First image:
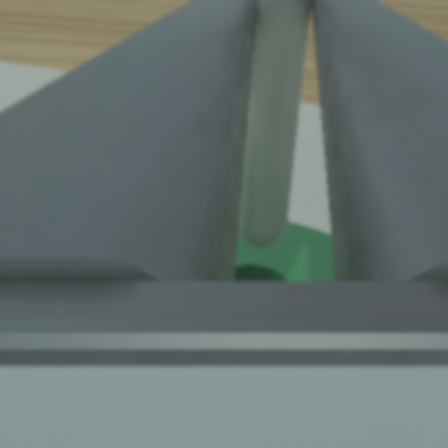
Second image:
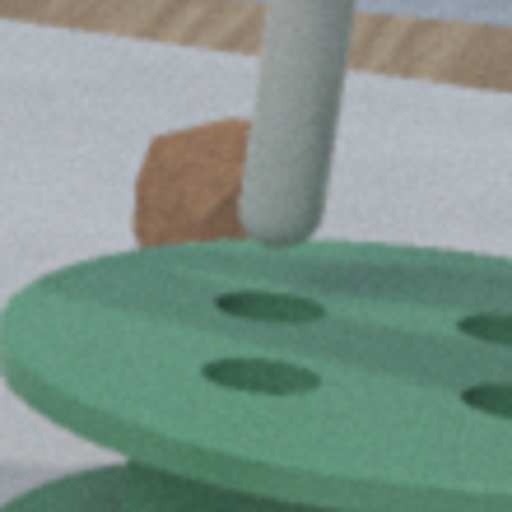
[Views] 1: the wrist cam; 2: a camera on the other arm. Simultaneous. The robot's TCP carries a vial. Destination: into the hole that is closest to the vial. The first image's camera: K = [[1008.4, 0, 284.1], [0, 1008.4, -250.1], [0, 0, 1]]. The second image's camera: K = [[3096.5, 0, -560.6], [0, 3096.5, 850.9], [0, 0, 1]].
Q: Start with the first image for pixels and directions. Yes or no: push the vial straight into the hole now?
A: Yes. It's lined up and straight, so guide it straight in.
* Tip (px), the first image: [259, 244]
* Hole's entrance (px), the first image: [254, 283]
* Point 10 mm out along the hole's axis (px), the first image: [260, 221]
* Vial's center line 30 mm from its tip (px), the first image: [279, 57]
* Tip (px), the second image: [276, 247]
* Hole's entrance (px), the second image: [270, 307]
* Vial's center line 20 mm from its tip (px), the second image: [305, 47]
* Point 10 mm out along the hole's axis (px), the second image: [284, 210]
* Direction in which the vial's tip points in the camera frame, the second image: [-0.02, 0.89, 0.45]
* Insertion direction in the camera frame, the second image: [-0.02, 0.89, 0.45]
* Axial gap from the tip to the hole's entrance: 6.1 mm
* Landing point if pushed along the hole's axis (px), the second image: [268, 306]
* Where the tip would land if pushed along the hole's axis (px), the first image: [255, 282]
